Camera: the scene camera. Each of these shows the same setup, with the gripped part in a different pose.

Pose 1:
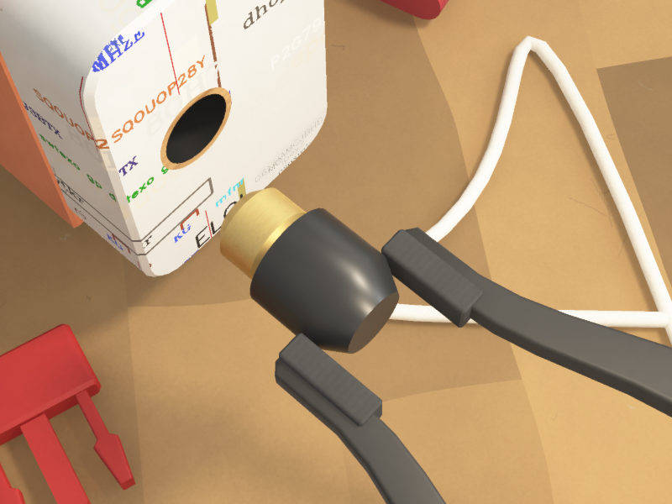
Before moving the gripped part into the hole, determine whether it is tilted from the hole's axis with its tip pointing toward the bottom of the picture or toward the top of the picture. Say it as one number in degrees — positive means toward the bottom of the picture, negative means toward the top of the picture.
0

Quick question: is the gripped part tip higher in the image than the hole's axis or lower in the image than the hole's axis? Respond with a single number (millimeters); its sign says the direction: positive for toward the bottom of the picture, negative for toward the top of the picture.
8.3

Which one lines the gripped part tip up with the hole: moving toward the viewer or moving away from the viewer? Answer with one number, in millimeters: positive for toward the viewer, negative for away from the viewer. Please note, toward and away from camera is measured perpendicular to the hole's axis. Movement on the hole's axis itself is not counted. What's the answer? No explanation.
-0.6

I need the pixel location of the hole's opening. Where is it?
(196, 129)

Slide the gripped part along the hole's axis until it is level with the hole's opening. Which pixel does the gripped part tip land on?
(171, 158)

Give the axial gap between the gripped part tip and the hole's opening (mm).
20.8 mm

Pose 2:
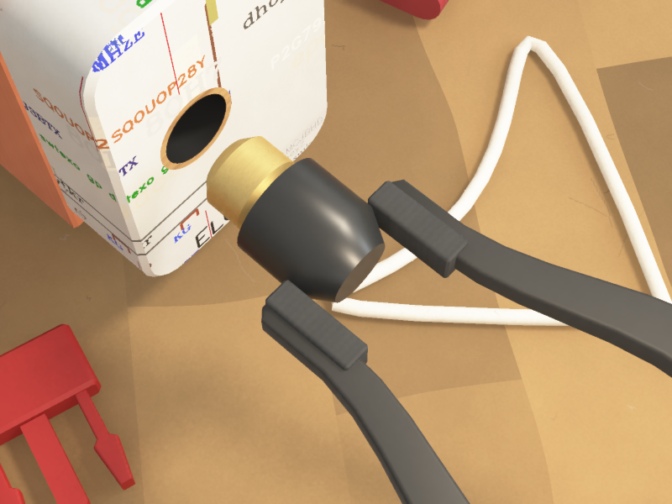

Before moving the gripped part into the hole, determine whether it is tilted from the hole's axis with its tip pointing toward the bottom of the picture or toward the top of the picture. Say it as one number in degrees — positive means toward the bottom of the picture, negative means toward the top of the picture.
-1

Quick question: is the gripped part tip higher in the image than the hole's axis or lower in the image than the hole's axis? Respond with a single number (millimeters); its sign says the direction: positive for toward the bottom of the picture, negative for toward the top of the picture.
1.5

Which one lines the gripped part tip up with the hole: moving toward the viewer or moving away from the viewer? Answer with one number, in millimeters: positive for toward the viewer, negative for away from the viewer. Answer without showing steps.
-3.5

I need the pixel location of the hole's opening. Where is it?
(196, 129)

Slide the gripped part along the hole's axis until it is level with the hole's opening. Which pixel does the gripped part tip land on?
(186, 129)

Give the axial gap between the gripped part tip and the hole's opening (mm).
12.2 mm

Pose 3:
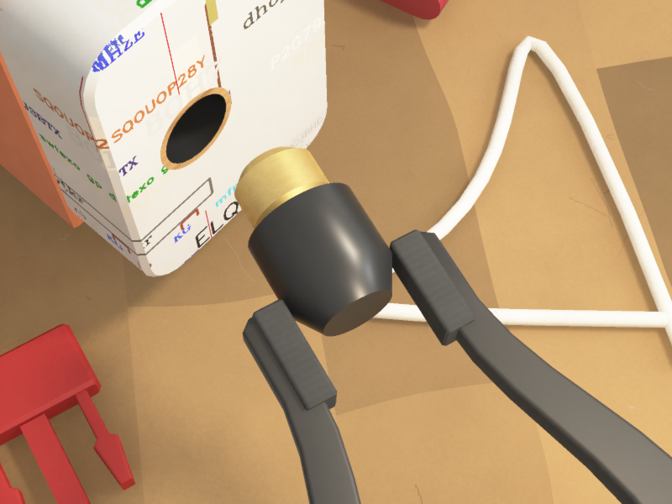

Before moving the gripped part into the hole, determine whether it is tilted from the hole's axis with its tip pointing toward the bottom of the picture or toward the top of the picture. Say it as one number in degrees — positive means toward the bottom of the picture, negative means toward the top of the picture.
-18

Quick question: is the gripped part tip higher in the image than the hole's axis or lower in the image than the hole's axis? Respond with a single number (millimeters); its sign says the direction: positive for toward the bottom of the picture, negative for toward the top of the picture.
-3.0

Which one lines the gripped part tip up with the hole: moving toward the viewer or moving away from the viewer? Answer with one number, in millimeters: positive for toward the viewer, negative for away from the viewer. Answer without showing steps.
-6.7

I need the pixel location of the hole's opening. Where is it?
(196, 129)

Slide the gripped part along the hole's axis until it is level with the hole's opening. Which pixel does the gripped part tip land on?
(193, 108)

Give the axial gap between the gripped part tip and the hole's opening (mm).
21.1 mm

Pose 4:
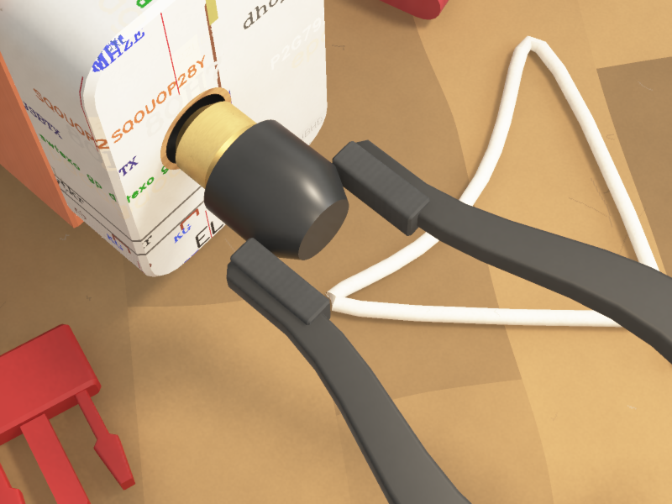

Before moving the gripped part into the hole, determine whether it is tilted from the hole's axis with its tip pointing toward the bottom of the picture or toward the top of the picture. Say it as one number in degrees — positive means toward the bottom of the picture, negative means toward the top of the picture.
0

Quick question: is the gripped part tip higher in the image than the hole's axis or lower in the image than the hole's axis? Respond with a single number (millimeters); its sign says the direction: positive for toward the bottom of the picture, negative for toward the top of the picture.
0.0

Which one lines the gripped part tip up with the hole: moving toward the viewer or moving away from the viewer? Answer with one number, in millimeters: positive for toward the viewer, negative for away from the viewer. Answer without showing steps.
0.0

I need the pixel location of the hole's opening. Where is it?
(196, 129)

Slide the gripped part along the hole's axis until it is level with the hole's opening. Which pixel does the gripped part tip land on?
(196, 129)

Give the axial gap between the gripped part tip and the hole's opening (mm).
0.1 mm

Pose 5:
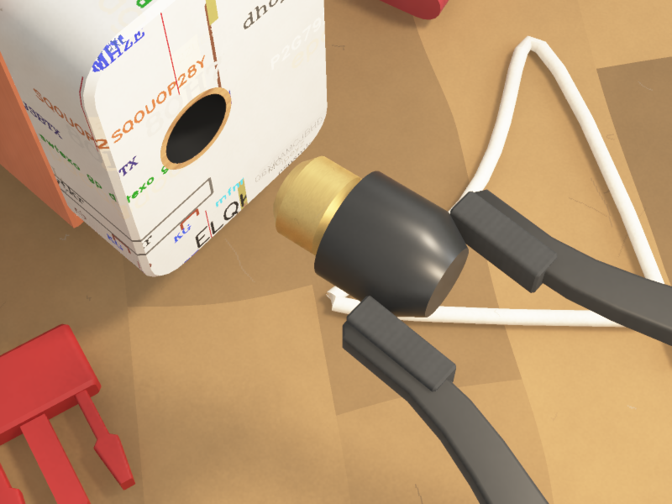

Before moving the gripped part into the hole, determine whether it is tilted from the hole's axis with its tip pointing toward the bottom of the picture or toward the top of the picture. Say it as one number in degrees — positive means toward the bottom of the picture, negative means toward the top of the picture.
7

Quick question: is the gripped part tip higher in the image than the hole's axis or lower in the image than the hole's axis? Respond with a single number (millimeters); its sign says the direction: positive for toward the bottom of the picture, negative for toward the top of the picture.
-2.5

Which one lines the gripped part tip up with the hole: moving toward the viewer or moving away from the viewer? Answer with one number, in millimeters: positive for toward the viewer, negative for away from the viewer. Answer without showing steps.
-8.4

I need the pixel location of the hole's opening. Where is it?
(196, 129)

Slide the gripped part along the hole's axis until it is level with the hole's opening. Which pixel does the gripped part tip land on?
(189, 108)

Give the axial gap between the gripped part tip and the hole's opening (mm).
29.0 mm

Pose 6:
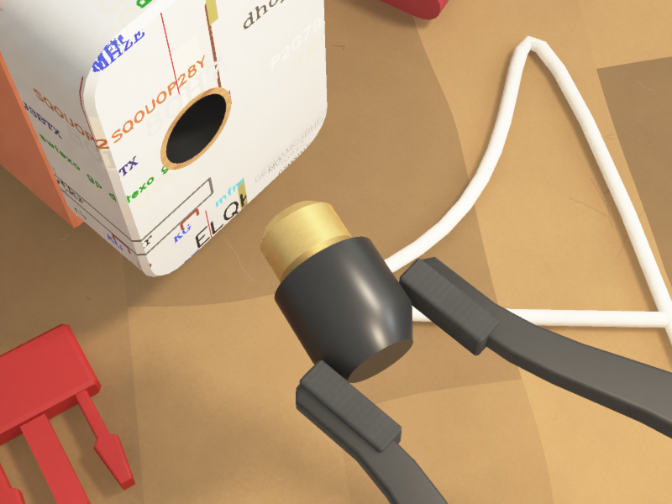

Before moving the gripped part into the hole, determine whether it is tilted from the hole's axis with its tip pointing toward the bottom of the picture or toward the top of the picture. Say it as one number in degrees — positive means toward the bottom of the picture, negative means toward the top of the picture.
-17

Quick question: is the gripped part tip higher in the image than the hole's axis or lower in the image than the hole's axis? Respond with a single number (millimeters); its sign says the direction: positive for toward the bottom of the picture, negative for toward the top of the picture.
2.6

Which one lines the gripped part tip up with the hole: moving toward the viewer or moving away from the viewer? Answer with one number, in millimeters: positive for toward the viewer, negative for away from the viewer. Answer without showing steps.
6.8

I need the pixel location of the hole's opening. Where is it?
(196, 129)

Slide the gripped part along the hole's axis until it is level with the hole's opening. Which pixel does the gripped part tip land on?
(200, 147)

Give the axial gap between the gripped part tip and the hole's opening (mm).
27.1 mm

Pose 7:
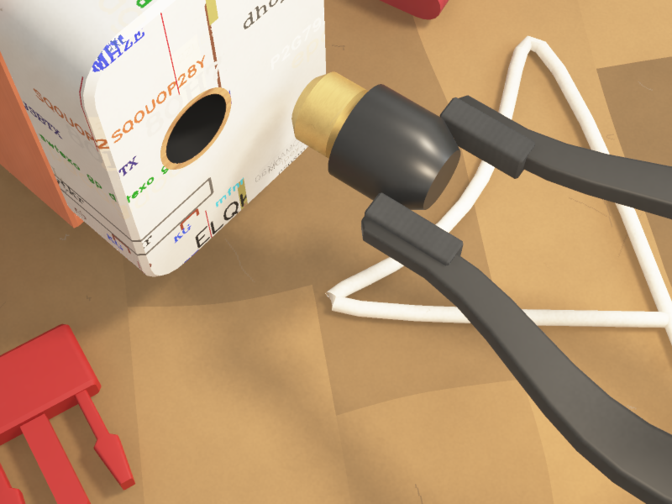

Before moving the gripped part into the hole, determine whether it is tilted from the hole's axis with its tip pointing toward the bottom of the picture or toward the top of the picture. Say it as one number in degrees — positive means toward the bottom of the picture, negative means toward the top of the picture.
6

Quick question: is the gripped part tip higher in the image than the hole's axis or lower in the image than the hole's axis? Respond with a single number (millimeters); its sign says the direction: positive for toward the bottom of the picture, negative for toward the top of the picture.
-20.0

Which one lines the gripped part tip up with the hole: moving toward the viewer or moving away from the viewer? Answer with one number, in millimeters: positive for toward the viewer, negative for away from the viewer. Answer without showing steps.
22.9

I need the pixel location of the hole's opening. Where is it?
(196, 129)

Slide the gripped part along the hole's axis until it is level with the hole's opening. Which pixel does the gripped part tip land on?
(286, 85)

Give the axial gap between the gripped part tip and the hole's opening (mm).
6.4 mm

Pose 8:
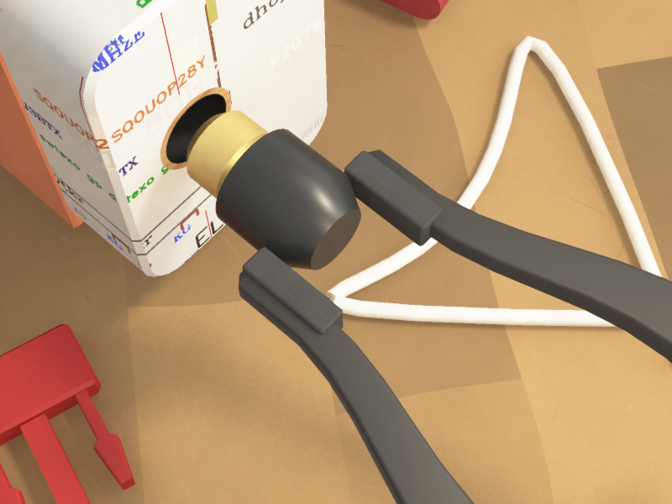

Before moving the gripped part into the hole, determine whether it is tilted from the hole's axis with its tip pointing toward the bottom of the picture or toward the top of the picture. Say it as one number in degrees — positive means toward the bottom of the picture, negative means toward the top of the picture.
0

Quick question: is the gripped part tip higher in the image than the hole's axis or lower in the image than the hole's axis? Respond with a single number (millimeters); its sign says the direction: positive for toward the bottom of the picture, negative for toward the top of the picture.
0.0

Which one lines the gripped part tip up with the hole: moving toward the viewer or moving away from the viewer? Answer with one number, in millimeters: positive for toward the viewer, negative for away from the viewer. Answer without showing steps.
0.0

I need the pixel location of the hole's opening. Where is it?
(196, 129)

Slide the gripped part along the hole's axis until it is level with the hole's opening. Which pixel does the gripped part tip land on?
(196, 129)

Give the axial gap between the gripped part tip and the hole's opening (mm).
3.5 mm
